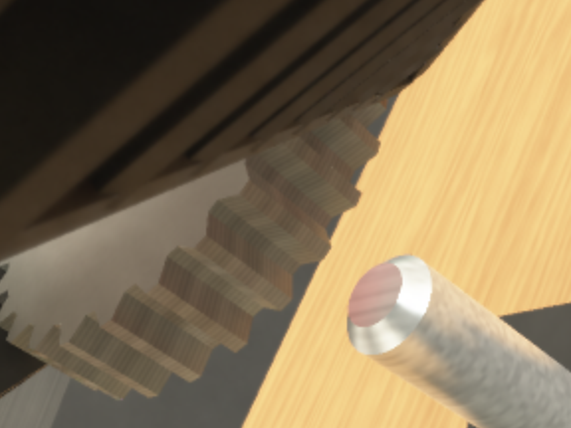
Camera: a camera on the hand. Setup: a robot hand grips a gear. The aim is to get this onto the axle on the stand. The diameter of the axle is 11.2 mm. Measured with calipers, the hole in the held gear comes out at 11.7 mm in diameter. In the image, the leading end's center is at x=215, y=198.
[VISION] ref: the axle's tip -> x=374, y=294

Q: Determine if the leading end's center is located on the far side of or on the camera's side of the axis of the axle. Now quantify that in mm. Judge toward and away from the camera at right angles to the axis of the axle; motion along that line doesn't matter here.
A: far side, 4 mm

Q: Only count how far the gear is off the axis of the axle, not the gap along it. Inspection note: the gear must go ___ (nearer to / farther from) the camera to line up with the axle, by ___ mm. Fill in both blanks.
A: Nearer to, 4 mm

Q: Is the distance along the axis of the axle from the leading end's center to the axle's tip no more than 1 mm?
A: no

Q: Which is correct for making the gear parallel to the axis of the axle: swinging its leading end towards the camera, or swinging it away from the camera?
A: towards
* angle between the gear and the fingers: 43 degrees

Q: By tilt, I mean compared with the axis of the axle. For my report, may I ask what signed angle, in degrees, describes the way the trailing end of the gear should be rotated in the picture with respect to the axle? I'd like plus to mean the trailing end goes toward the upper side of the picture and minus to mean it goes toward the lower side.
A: -3°

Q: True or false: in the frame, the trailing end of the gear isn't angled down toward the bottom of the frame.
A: True
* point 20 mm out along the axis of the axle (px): x=226, y=191
